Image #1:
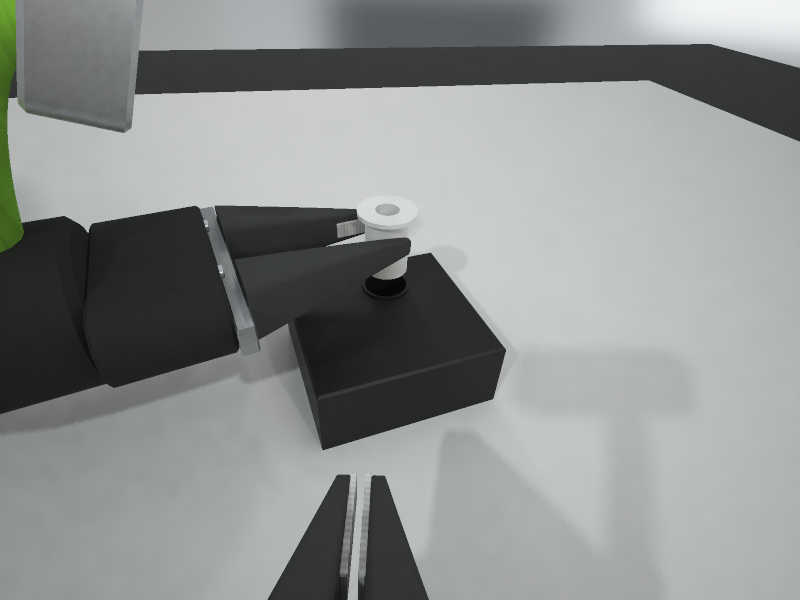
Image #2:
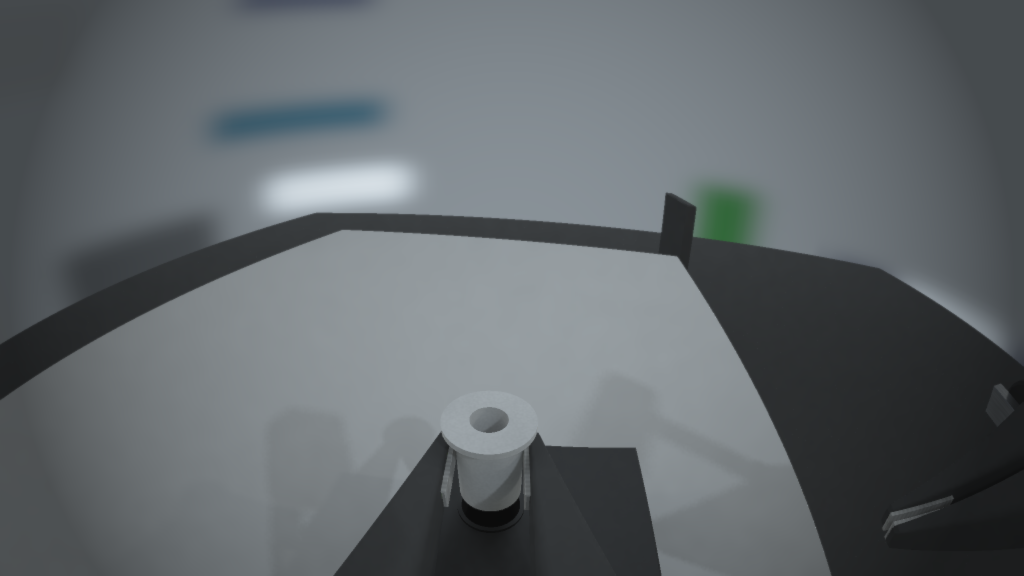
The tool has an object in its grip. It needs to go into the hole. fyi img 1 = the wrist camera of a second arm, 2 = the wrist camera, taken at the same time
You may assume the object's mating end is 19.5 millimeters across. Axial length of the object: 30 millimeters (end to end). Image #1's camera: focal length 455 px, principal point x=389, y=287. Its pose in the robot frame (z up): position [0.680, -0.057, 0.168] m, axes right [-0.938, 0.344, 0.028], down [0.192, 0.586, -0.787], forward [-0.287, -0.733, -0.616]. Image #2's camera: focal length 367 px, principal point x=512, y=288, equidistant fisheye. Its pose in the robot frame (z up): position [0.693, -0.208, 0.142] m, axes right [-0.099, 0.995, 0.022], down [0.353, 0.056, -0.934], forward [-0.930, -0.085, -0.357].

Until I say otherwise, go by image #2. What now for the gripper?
It's lined up and straight, so push it straight in.
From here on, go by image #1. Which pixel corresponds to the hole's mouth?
x=385, y=283
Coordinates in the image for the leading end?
x=385, y=267
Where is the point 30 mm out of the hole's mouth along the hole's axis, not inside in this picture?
x=387, y=229
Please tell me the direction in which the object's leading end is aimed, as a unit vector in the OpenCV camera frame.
[-0.03, 0.79, 0.62]
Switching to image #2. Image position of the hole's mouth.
x=490, y=503
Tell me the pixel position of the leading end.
x=490, y=487
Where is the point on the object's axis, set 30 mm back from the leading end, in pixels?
x=489, y=419
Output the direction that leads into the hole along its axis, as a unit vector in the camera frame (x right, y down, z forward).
[-0.02, 0.93, 0.36]
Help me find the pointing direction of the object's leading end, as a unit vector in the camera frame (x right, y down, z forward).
[-0.02, 0.93, 0.36]
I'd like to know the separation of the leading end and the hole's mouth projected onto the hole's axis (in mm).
9.7 mm
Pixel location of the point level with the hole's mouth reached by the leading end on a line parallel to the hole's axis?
x=490, y=503
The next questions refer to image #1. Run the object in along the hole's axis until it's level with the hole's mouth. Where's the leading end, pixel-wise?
x=385, y=283
